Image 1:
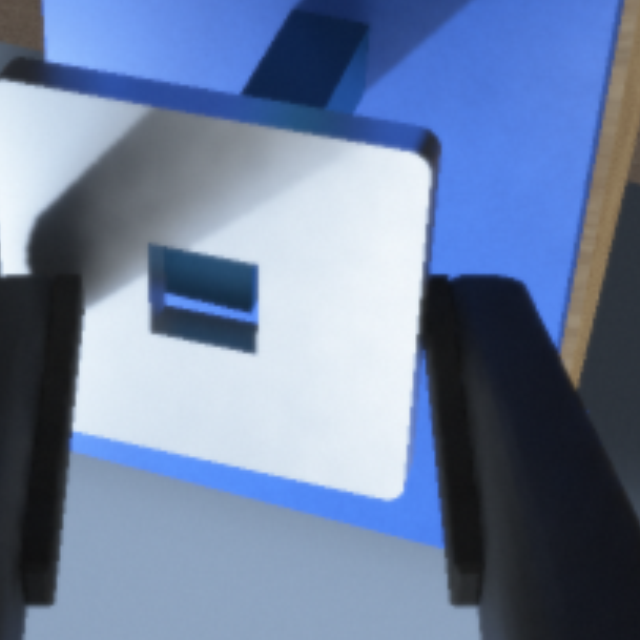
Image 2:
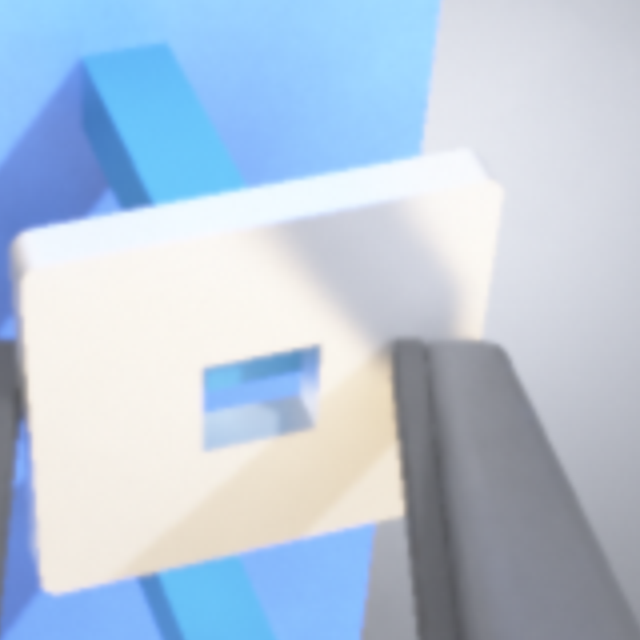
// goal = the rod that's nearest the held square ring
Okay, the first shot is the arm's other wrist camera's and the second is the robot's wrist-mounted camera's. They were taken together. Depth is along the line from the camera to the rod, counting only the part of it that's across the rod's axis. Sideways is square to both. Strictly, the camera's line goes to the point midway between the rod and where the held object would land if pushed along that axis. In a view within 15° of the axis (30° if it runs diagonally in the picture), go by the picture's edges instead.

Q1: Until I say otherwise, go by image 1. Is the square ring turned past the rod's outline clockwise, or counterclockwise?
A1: counterclockwise
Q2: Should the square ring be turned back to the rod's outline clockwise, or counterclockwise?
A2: clockwise
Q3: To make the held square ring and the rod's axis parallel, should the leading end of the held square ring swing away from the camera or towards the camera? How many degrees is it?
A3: 2 deg towards
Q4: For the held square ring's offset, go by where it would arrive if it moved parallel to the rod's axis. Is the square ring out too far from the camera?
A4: No
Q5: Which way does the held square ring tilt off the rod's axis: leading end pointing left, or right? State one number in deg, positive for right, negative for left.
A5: -1
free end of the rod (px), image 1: (207, 267)
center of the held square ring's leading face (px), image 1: (217, 271)
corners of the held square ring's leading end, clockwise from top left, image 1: (5, 52), (443, 127), (412, 472), (31, 389)
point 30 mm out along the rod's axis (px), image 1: (77, 500)
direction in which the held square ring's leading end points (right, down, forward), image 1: [0.29, -0.57, 0.77]
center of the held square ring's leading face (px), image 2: (245, 362)
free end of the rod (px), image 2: (256, 344)
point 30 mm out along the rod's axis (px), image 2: (395, 619)
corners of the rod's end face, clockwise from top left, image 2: (209, 316), (307, 296), (301, 372), (206, 391)
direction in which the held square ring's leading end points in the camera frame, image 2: [-0.29, -0.66, 0.69]
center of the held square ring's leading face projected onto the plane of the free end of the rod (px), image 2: (240, 354)
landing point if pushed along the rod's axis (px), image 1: (221, 264)
